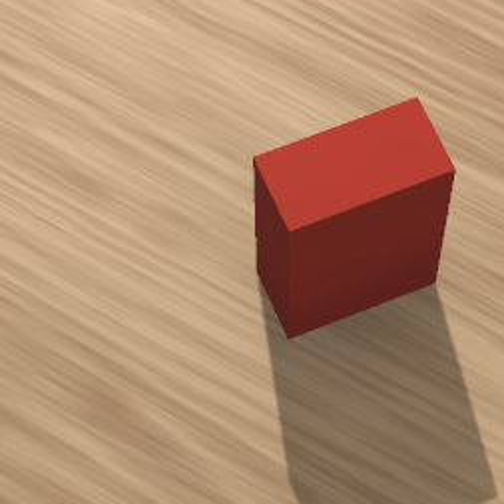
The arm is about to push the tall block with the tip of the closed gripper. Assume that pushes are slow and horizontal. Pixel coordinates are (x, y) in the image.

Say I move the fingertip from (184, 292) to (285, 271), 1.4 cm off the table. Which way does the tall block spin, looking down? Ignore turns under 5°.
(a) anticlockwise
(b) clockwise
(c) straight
c
